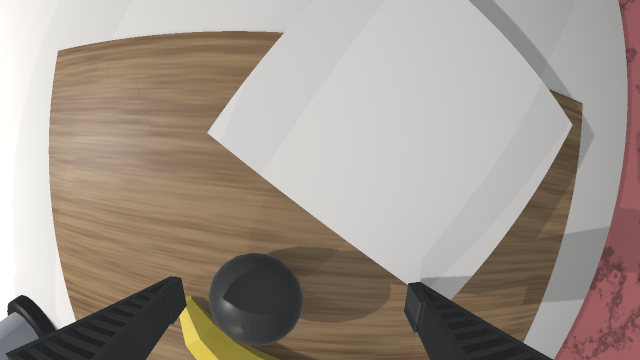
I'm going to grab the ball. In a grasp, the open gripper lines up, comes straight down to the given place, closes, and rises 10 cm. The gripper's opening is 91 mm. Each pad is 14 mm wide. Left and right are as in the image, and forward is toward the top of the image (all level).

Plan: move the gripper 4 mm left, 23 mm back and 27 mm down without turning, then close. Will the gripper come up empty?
No

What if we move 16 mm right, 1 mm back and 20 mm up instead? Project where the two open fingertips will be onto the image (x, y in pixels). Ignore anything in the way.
[203, 325] and [460, 321]

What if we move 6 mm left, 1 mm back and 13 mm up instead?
[158, 307] and [398, 319]

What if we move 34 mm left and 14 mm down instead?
[137, 269] and [319, 283]

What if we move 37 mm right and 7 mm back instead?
[271, 313] and [480, 301]

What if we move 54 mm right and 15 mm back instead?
[313, 330] and [504, 309]
